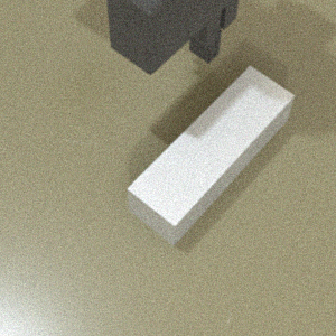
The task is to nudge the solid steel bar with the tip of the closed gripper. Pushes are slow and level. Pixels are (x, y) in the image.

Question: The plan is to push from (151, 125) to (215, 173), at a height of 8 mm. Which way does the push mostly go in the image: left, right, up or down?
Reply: right

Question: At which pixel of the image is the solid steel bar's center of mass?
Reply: (213, 151)

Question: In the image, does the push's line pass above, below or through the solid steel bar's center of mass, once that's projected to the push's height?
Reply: Below it

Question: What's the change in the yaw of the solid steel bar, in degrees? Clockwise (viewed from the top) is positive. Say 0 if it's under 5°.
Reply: -23
